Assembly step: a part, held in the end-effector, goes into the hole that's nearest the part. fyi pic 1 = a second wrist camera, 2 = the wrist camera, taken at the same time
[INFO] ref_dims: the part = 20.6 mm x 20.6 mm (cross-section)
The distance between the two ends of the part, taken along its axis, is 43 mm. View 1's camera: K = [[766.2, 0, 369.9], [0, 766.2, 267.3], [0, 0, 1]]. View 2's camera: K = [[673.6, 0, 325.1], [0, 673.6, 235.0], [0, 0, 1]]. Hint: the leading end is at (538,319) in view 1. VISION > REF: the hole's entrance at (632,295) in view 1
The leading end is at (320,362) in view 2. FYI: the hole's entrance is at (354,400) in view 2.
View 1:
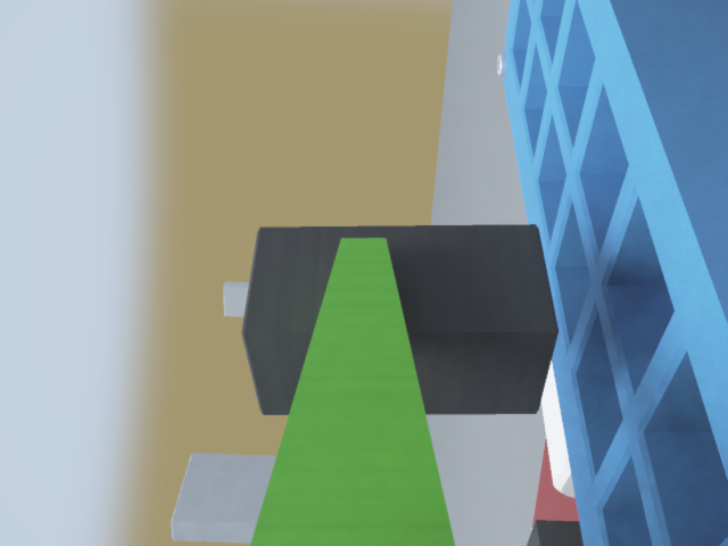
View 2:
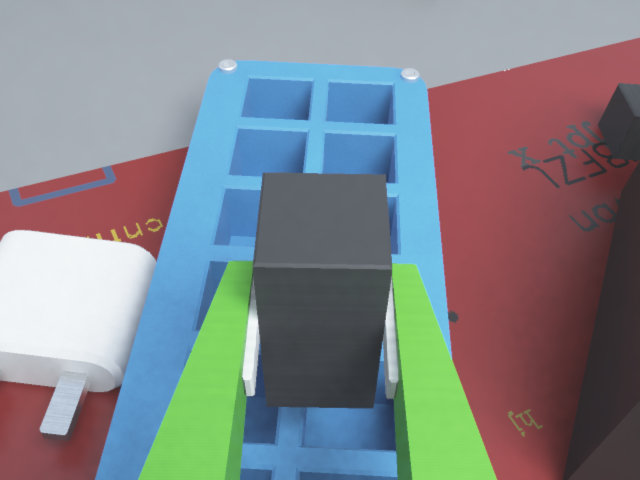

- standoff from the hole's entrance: 12.1 mm

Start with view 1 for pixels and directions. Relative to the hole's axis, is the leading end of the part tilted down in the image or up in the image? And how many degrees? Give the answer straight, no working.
0°
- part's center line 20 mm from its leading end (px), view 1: (407,320)
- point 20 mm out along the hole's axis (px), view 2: (360,349)

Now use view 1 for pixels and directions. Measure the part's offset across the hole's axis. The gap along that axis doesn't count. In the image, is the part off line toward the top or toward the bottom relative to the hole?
Toward the bottom

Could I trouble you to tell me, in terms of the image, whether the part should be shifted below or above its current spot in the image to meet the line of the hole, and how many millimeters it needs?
Above, 3.5 mm
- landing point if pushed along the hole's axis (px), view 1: (618,319)

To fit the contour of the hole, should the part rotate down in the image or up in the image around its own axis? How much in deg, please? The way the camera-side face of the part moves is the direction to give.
down, 2°
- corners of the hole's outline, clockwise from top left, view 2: (308,355), (402,360), (405,449), (301,443)
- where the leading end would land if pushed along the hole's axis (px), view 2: (319,392)
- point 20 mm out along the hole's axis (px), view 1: (492,296)
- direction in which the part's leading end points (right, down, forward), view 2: [-0.01, 0.68, 0.74]

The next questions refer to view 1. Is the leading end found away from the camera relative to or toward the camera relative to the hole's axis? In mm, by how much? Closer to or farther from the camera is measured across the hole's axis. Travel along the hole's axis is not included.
away, 6.8 mm

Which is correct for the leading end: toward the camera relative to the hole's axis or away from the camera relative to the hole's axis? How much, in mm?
away, 6.8 mm
